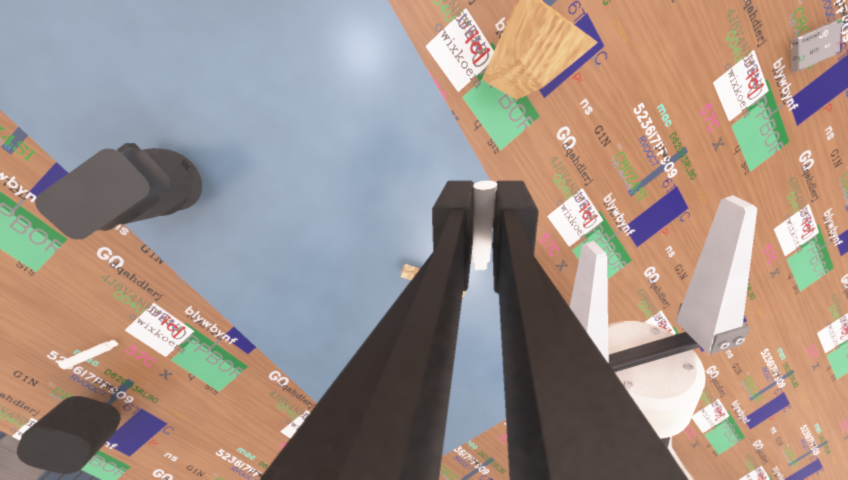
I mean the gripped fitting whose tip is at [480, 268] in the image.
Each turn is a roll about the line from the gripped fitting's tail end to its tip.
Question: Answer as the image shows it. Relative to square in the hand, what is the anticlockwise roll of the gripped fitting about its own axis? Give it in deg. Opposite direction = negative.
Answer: 9
